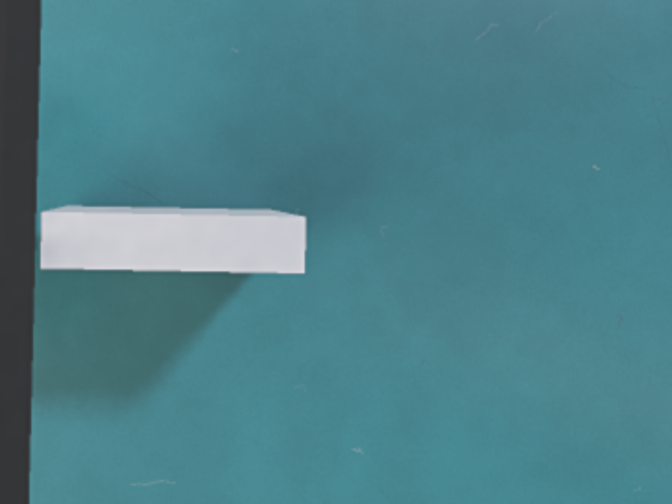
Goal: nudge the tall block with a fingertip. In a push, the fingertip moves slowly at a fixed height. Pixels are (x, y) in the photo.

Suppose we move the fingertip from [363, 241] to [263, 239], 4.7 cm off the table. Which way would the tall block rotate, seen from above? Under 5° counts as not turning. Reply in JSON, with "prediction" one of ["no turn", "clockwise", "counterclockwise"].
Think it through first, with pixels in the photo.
In the photo, it goes mostly left.
The center of mass is at [170, 235].
The push's line passes through the center of mass.
Pushing left, through the center of mass, slides it with almost no turn.
Answer: {"prediction": "no turn"}
